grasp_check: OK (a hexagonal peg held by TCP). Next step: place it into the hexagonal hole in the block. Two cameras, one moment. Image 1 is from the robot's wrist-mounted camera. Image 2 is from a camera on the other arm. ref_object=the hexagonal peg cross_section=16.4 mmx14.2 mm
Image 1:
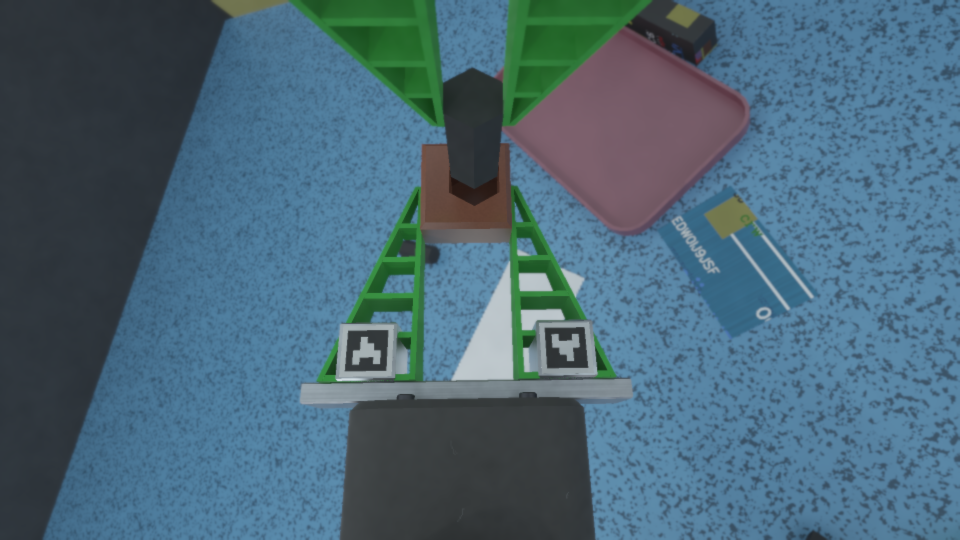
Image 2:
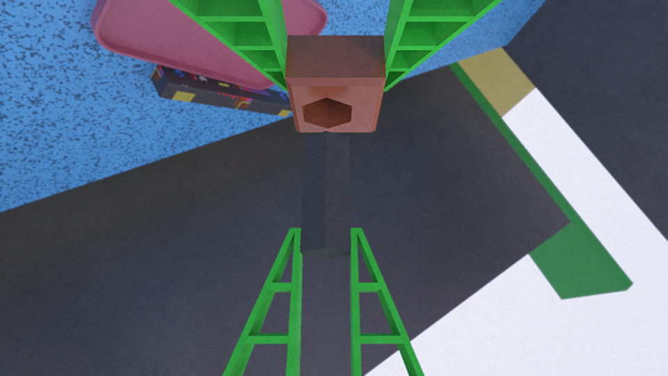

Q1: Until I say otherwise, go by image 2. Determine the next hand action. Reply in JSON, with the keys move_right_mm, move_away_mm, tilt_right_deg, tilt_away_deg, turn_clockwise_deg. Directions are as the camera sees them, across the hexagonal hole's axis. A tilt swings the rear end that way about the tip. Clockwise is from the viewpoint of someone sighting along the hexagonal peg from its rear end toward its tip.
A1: {"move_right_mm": 0.0, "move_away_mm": 0.0, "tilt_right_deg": 0, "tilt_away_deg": 0, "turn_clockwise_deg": 0}
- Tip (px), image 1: (474, 164)
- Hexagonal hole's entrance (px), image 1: (474, 179)
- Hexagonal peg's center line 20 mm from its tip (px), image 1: (473, 131)
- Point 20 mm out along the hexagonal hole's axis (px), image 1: (473, 150)
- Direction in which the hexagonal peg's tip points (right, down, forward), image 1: [-0.01, 0.24, 0.97]
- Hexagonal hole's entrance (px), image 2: (327, 114)
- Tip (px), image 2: (327, 143)
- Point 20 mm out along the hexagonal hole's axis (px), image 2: (326, 168)
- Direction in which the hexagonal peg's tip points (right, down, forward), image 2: [0.00, -0.93, 0.36]
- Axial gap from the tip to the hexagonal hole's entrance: 1.1 cm
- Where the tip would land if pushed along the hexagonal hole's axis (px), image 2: (327, 114)
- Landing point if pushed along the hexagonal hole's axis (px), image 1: (474, 179)
